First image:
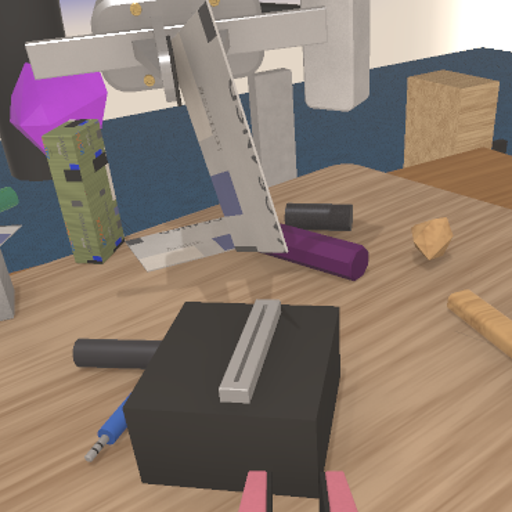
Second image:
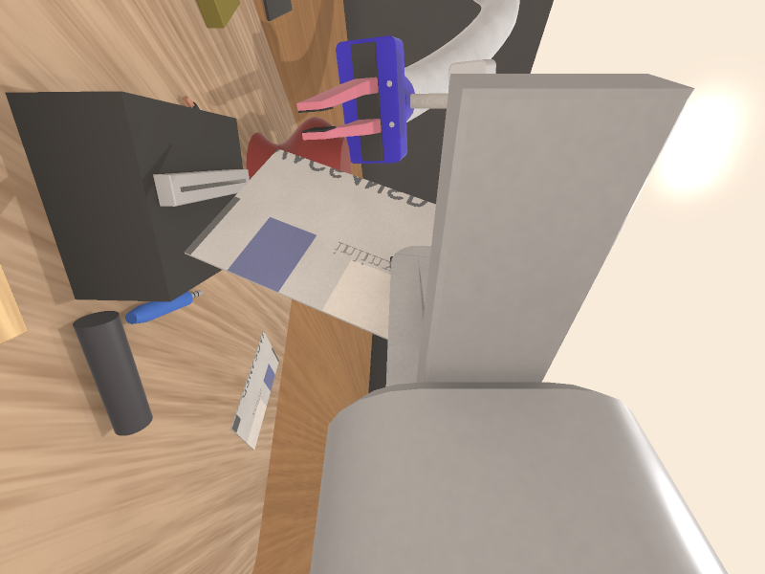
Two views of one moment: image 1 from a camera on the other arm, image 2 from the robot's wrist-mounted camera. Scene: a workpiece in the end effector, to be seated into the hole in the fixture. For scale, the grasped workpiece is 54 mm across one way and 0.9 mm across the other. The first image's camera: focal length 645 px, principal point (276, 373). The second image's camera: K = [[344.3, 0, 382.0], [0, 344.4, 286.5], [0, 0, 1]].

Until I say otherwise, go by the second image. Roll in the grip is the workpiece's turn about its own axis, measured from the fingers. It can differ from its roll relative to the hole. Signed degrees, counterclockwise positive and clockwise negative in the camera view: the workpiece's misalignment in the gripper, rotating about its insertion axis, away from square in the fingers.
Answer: 17°
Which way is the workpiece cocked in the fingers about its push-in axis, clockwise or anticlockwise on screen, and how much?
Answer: anticlockwise, 17°
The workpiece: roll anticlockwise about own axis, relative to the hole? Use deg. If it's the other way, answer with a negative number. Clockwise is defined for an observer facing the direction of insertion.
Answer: 38
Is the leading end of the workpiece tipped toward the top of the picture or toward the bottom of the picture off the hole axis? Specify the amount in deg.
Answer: 18° up
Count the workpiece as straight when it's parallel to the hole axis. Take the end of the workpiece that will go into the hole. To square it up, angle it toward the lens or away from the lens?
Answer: Toward the lens
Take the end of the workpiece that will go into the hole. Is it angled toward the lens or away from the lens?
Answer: Away from the lens
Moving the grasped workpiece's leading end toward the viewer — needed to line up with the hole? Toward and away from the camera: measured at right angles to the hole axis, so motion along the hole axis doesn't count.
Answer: no
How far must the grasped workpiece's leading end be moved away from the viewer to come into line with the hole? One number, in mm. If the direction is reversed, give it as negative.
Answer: 31.0
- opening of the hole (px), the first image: (252, 339)
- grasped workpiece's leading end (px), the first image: (260, 251)
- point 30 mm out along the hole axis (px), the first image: (244, 269)
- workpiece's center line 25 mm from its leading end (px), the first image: (239, 191)
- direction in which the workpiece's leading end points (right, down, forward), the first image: [0.31, 0.90, 0.31]
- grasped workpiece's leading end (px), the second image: (236, 195)
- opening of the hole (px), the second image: (218, 184)
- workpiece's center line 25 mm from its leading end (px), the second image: (299, 219)
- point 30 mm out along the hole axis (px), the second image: (286, 184)
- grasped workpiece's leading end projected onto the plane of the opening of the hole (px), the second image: (174, 195)
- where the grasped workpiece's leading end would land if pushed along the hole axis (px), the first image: (264, 299)
